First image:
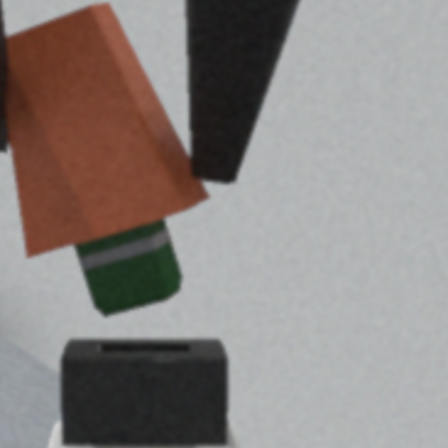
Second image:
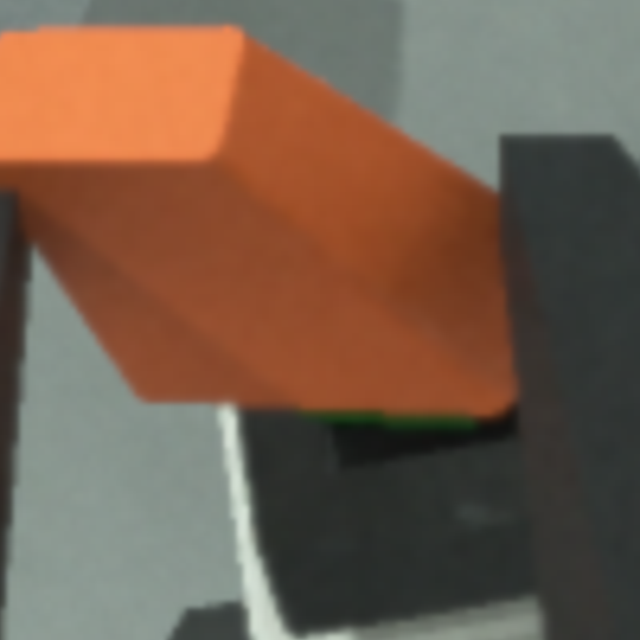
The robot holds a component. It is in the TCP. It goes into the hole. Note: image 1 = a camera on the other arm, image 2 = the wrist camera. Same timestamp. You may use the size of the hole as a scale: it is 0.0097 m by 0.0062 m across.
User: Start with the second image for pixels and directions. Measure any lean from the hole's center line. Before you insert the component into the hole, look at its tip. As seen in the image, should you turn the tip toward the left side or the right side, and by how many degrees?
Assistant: The left side, 18 degrees

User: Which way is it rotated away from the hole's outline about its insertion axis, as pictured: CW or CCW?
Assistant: CW

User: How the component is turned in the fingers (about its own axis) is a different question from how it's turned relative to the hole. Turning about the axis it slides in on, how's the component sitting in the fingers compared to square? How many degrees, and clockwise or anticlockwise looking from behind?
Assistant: 14 degrees clockwise

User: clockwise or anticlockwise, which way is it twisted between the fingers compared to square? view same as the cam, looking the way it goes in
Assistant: clockwise

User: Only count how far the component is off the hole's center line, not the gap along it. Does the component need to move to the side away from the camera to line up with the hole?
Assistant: Yes
